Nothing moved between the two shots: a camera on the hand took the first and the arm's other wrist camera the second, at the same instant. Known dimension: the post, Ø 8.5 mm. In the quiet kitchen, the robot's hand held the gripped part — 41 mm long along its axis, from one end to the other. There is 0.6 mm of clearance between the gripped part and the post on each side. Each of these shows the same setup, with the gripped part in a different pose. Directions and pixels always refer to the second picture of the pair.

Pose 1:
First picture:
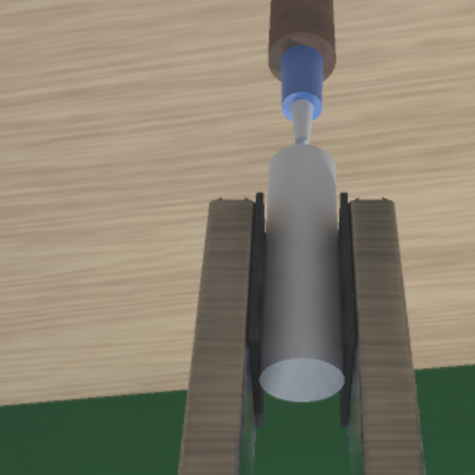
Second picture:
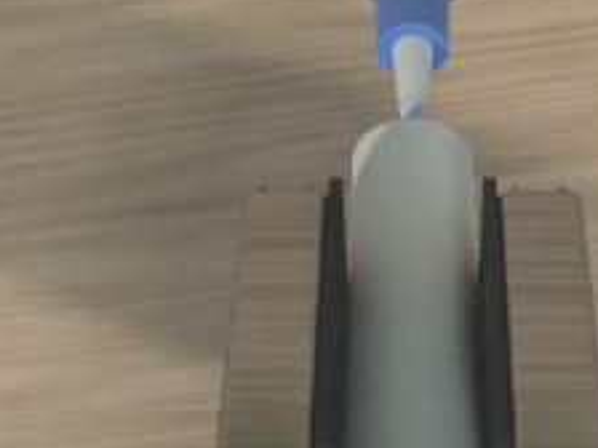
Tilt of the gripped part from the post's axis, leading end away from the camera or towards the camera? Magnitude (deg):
0°
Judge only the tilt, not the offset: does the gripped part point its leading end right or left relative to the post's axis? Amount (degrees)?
0°
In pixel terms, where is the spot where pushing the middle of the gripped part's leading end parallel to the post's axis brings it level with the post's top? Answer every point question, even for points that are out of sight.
(412, 112)
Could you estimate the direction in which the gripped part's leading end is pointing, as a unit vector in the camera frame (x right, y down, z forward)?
[0.00, -0.71, 0.70]
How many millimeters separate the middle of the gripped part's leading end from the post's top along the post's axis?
6 mm

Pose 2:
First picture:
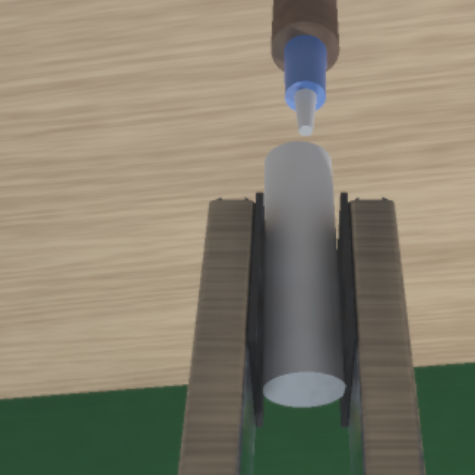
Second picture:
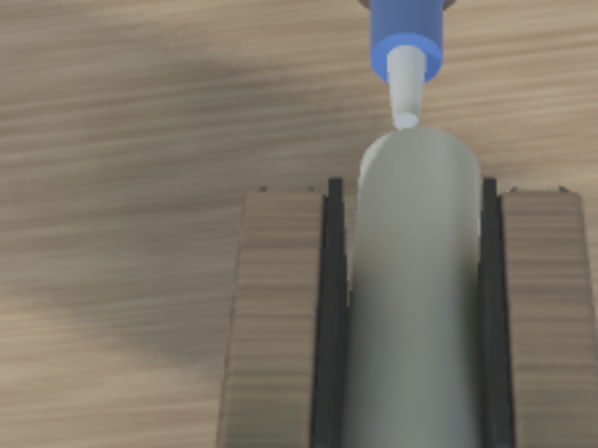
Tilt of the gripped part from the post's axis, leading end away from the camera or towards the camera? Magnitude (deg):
5° away
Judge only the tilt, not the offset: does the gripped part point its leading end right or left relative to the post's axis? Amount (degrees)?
1° right
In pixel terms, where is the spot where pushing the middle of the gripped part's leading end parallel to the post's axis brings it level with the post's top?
(419, 117)
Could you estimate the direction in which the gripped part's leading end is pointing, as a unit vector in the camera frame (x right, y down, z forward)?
[0.03, -0.64, 0.76]
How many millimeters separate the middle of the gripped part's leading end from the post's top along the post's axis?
7 mm

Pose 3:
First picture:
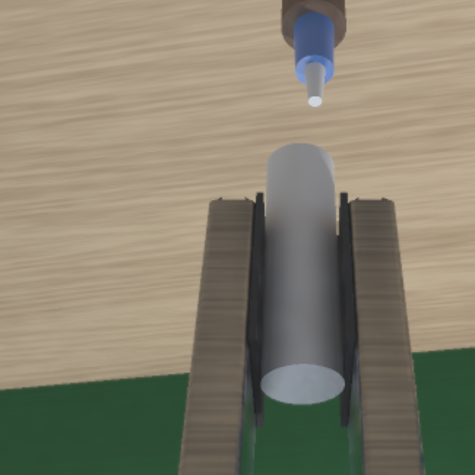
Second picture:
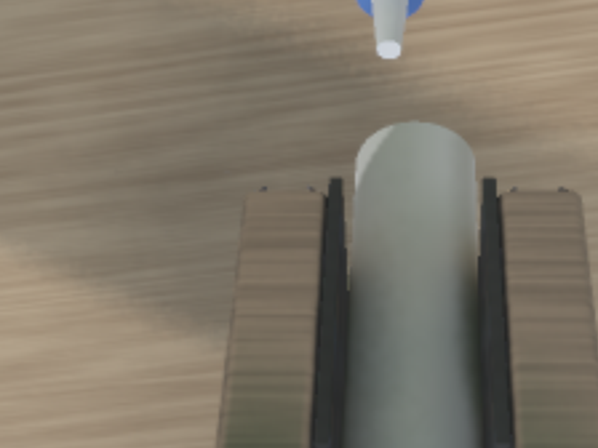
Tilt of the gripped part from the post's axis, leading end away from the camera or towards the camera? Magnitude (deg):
2° away
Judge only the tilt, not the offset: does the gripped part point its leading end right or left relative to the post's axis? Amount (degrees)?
1° right
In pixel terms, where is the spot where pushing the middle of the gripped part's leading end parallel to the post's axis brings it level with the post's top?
(415, 48)
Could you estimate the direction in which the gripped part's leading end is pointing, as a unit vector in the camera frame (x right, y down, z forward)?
[0.01, -0.69, 0.73]
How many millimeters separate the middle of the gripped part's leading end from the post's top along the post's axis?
17 mm

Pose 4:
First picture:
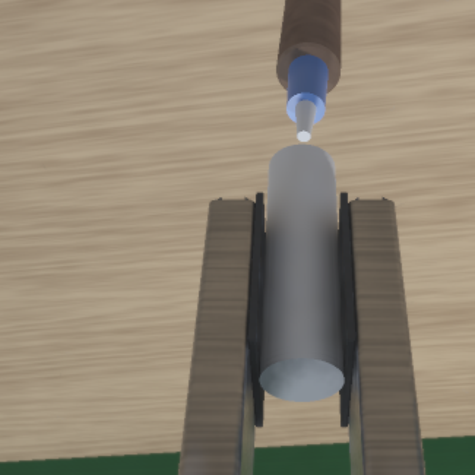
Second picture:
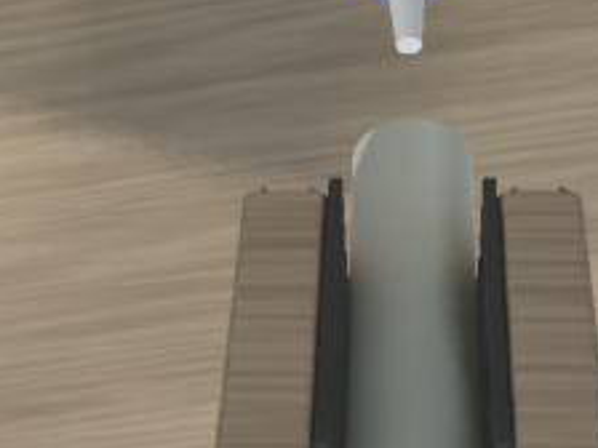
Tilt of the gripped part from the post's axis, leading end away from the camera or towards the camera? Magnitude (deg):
7° away
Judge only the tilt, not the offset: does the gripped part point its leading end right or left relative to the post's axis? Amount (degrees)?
2° right
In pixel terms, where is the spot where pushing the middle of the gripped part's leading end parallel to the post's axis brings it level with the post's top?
(407, 61)
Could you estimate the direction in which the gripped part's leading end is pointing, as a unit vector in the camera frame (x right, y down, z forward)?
[0.00, -0.71, 0.70]
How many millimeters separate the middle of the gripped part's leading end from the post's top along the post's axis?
13 mm

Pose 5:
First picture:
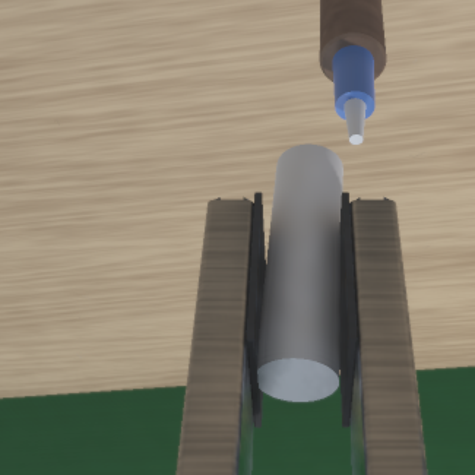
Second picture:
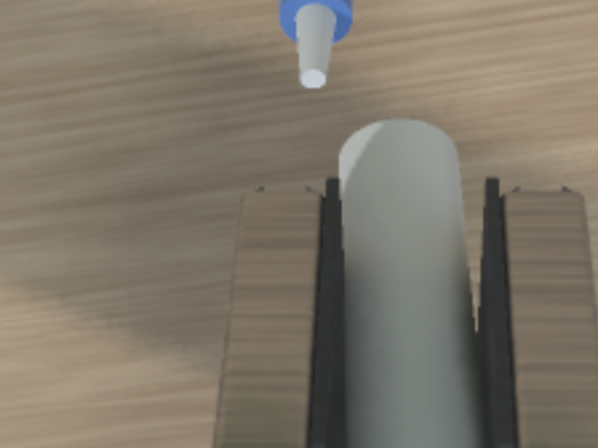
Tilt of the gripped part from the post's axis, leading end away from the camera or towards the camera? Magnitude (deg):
0°
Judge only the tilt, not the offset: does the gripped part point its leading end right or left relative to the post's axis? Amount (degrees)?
2° left
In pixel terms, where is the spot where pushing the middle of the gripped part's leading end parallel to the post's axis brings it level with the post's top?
(396, 92)
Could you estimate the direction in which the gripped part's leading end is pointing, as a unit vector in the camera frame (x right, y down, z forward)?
[-0.05, -0.71, 0.70]
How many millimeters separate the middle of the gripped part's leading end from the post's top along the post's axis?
9 mm

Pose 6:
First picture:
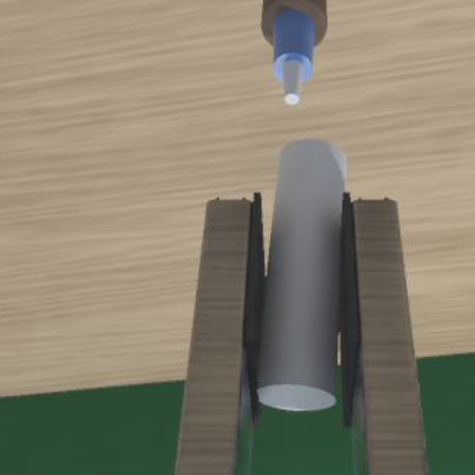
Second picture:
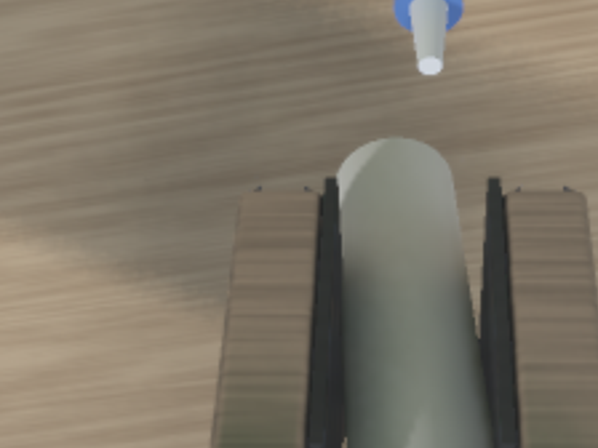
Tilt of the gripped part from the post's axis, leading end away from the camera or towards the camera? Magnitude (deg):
12° away
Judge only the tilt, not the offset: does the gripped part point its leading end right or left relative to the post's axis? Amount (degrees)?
3° left
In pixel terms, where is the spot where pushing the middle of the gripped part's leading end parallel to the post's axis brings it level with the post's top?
(393, 70)
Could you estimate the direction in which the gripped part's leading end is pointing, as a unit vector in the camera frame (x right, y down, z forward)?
[-0.07, -0.56, 0.82]
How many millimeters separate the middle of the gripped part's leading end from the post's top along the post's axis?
16 mm
